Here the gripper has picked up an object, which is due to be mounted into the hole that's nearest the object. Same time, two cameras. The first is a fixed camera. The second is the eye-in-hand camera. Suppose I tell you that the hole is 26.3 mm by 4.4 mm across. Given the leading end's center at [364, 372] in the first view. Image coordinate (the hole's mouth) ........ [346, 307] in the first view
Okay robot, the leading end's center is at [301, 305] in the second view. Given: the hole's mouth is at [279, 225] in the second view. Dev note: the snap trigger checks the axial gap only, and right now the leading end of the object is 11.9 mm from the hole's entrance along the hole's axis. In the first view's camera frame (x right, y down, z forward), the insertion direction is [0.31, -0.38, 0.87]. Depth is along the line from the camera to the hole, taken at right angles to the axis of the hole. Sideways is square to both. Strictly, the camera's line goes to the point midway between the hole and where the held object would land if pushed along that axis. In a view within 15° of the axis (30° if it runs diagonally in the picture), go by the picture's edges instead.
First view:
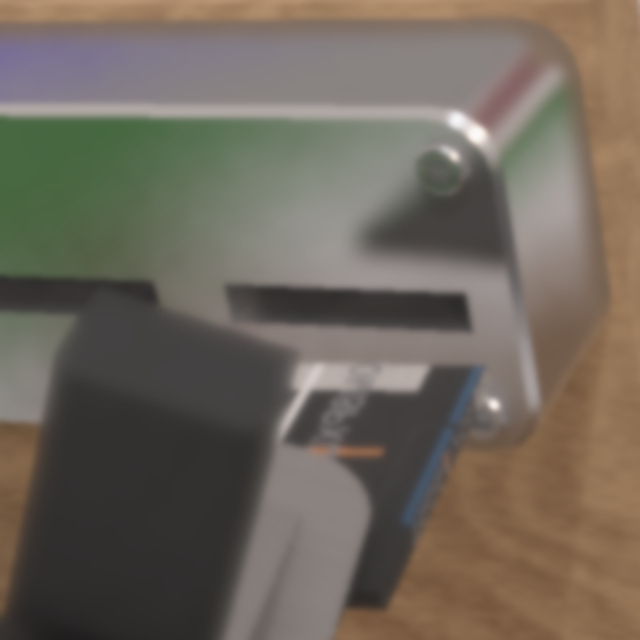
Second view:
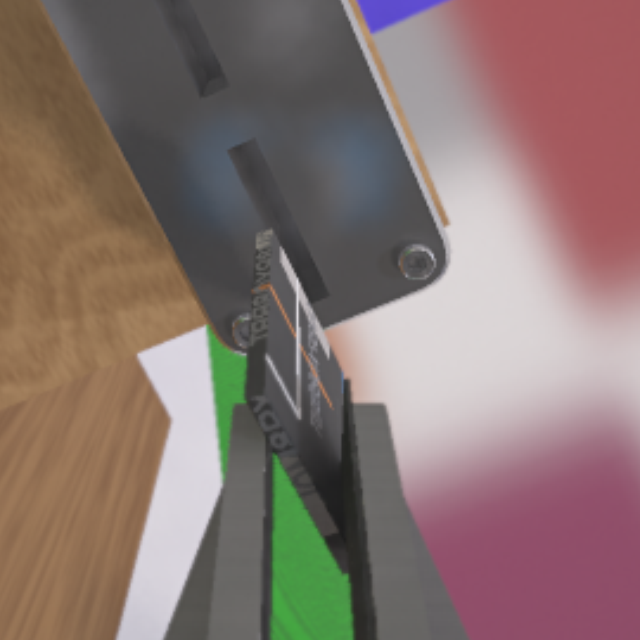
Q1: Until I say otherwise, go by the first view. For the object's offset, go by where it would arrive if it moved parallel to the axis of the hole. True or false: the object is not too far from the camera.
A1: True
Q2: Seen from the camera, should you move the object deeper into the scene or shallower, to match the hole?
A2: Deeper
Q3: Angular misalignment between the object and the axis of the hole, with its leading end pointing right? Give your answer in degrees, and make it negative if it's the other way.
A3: -6
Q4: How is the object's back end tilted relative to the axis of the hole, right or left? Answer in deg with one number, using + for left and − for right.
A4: -6
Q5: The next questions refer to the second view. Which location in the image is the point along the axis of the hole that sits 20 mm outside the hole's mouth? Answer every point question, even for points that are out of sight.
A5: [279, 285]
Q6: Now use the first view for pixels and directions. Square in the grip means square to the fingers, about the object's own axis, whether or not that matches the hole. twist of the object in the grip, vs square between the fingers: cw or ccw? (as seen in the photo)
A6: ccw
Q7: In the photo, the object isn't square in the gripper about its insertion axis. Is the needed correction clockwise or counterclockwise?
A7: Clockwise
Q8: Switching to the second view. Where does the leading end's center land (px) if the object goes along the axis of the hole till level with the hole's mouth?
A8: [299, 267]
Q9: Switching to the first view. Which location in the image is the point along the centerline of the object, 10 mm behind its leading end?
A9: [329, 435]
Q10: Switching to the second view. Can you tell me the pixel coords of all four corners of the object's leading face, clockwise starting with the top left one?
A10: [257, 233], [272, 227], [343, 371], [329, 376]
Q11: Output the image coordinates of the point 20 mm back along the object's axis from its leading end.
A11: [304, 405]
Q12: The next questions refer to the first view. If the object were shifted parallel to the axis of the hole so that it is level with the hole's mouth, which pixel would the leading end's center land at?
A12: [413, 310]
